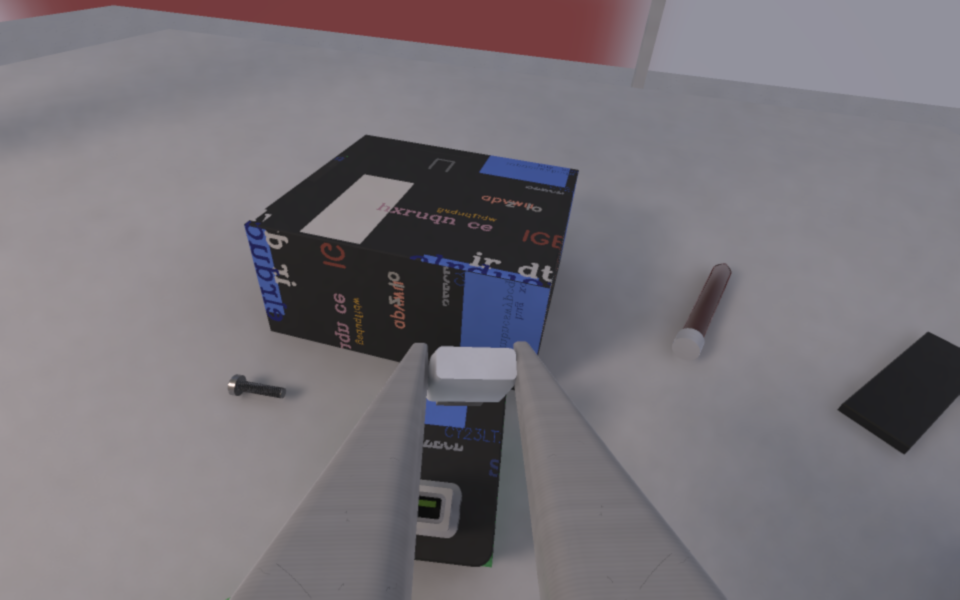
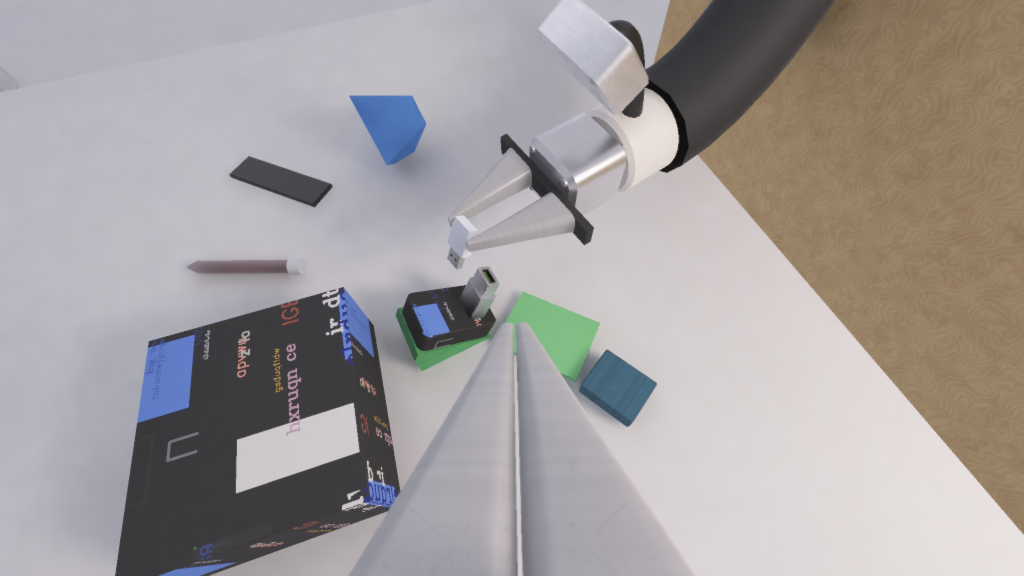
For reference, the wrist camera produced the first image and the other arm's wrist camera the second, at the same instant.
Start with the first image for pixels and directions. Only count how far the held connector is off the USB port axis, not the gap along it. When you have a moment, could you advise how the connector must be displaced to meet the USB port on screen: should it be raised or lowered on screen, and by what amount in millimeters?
Lowered, 26.3 mm

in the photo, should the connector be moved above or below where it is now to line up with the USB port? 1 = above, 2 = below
2

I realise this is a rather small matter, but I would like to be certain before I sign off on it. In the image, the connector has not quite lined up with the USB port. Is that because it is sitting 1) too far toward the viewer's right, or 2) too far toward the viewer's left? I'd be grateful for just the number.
1

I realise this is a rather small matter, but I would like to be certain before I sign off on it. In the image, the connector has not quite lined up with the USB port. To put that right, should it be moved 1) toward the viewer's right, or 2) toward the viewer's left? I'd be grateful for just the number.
2

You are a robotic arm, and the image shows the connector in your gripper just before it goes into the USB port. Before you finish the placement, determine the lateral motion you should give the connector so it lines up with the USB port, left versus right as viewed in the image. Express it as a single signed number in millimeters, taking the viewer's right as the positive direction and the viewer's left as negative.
-10.6 mm

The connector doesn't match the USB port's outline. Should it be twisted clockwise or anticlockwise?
clockwise

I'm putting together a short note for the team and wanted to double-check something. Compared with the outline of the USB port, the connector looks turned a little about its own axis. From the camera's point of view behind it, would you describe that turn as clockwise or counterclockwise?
Counterclockwise

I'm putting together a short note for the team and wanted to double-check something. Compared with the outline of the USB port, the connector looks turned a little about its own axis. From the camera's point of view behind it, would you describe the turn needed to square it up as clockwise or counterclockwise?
Clockwise

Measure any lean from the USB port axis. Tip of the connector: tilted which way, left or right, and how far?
8° to the left
